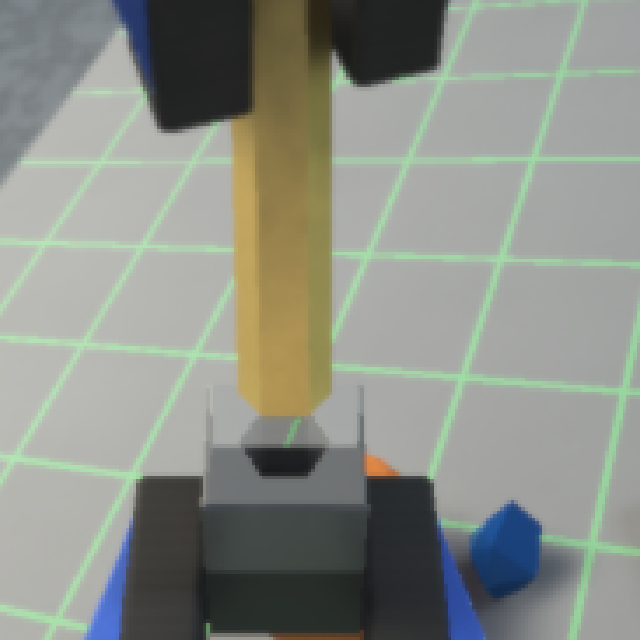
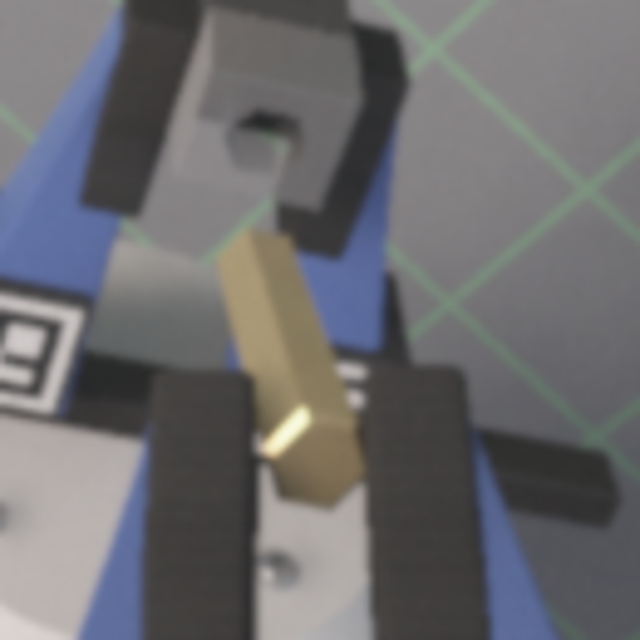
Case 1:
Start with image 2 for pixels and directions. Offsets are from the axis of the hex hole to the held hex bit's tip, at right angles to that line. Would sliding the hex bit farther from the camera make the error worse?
Yes
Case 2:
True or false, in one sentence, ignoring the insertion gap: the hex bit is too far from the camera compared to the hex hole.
True, it is too far from the camera.
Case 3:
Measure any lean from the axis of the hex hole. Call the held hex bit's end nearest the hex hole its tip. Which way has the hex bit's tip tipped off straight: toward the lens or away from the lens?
Away from the lens, by 21°.
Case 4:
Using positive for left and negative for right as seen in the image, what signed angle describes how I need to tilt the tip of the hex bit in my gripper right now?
-6°
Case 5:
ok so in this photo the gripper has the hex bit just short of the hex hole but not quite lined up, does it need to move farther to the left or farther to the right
farther to the right
